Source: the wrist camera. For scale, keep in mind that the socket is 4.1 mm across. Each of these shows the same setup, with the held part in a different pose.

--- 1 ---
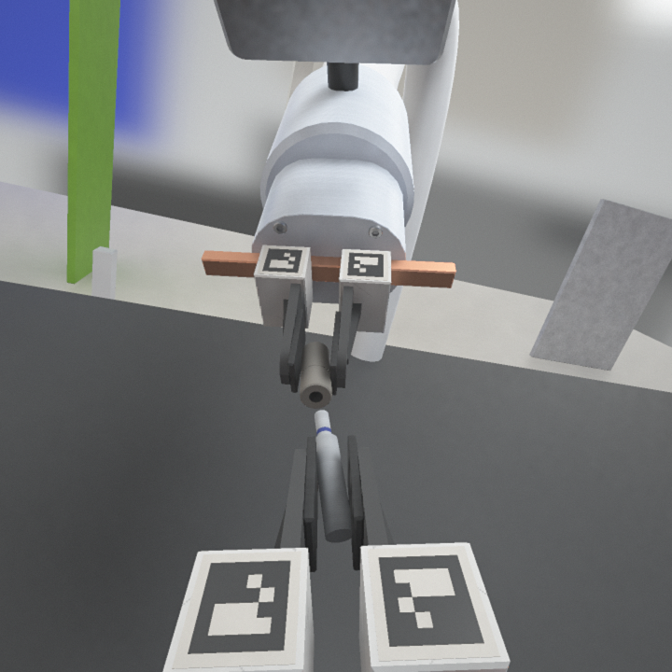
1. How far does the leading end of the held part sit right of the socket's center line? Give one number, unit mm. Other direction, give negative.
1.3
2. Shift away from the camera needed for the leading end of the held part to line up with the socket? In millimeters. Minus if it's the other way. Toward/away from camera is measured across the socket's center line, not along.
3.3
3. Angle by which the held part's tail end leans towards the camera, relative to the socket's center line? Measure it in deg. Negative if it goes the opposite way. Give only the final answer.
-11
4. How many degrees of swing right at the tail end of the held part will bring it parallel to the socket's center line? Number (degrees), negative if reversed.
-6
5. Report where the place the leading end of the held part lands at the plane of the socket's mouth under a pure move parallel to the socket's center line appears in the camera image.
(320, 387)

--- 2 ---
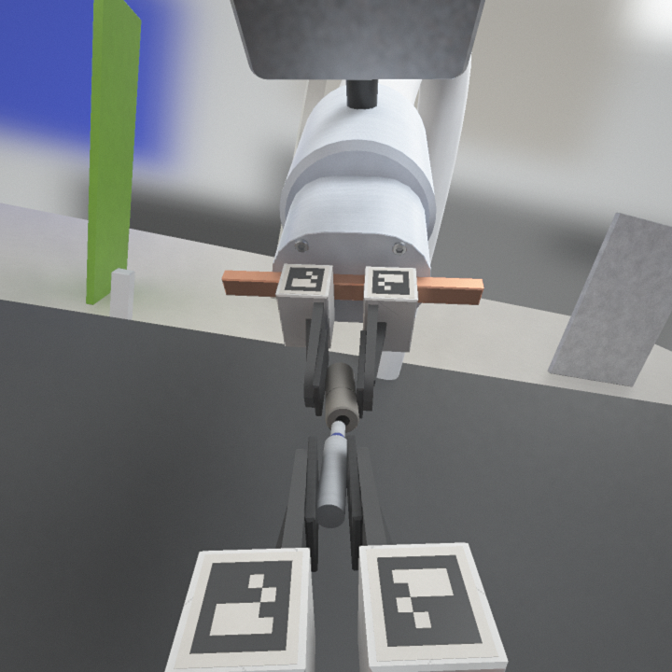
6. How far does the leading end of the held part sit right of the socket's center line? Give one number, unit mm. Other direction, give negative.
-1.2
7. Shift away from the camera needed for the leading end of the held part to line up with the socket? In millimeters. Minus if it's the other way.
0.7
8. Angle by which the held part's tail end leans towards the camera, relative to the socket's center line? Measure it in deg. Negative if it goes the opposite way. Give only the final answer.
7
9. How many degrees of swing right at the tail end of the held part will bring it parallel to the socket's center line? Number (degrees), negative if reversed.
5
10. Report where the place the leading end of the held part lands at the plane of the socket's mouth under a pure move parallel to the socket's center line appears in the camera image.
(338, 419)

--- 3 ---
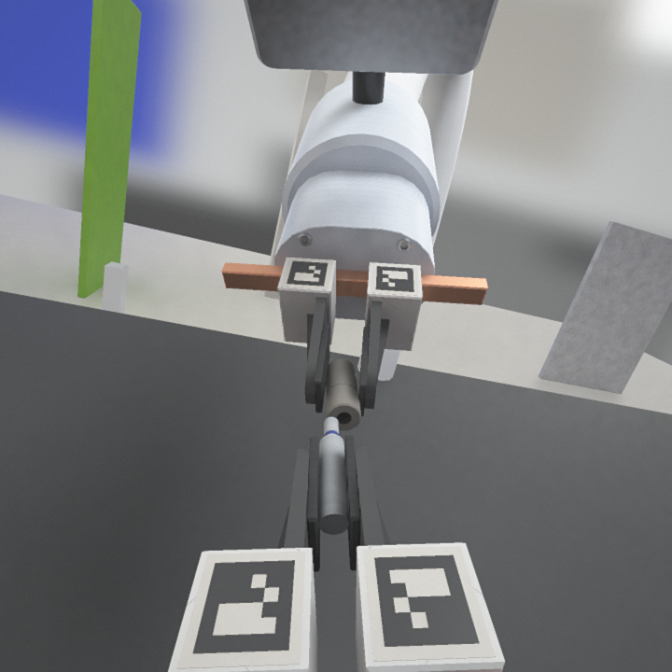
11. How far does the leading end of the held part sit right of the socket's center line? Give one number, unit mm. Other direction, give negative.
-3.4
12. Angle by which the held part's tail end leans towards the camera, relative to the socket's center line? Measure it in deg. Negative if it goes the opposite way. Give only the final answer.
0
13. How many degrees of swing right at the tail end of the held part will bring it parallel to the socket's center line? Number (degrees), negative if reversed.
0
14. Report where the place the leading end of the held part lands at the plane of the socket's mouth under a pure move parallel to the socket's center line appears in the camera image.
(331, 418)

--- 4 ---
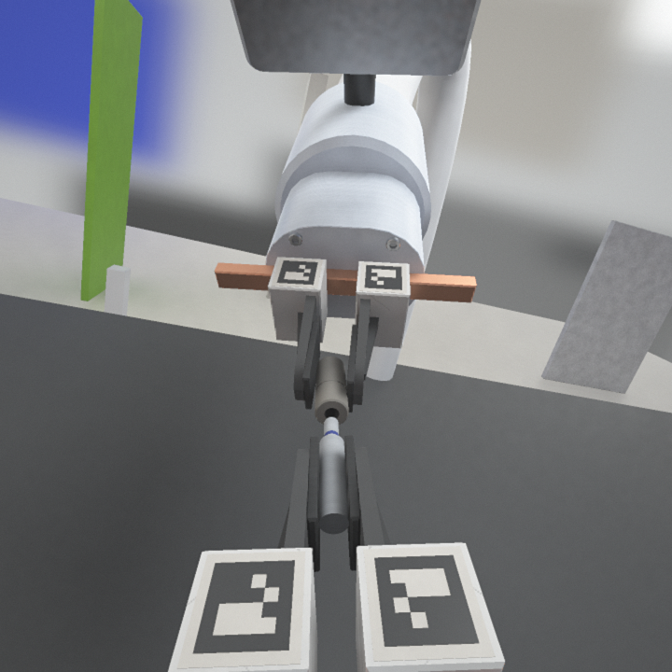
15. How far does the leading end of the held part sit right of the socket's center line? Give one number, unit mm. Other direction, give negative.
-0.2
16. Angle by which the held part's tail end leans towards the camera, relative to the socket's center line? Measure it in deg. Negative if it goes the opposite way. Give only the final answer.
0
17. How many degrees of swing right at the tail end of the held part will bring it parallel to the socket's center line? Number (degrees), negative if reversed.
0
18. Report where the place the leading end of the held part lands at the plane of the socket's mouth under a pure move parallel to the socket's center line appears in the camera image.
(331, 413)

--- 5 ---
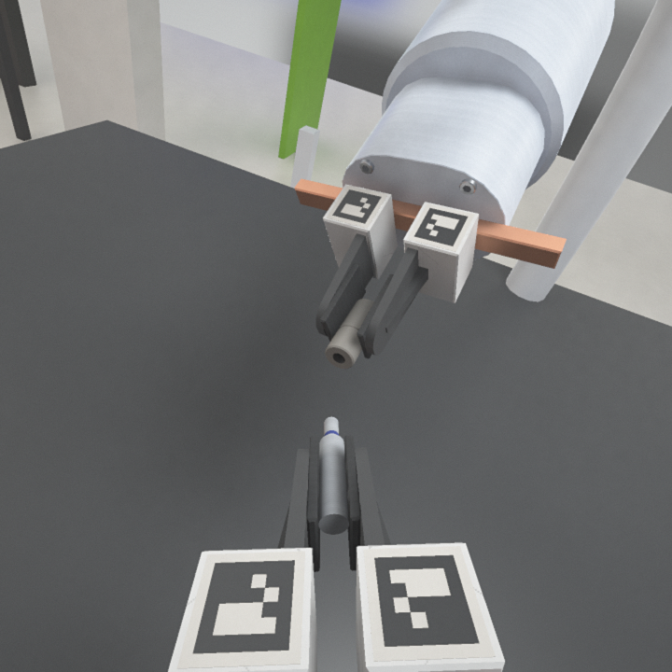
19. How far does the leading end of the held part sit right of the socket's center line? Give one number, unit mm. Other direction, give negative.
7.0
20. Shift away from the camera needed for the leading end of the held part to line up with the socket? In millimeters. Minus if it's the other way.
-1.6
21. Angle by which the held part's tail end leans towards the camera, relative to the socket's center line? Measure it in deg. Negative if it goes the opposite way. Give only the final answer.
25
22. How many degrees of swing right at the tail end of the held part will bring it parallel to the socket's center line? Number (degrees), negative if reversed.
-18
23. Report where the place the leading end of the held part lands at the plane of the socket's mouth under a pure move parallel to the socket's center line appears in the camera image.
(357, 373)

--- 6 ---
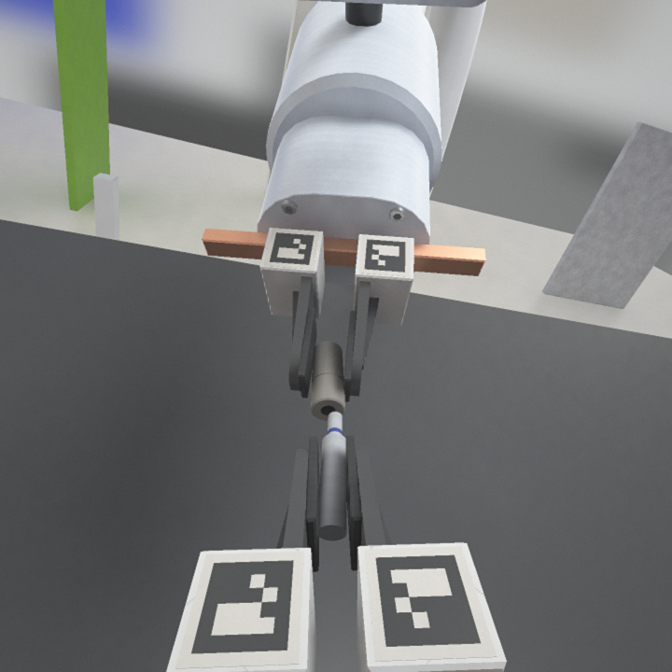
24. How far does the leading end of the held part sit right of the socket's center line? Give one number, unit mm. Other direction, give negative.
1.9
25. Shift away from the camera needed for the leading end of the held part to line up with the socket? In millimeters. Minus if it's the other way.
0.8
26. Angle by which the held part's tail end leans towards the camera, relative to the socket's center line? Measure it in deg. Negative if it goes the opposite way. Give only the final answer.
3
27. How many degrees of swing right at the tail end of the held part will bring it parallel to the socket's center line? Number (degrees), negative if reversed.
2
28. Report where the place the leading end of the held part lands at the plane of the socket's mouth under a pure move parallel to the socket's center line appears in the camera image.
(335, 408)
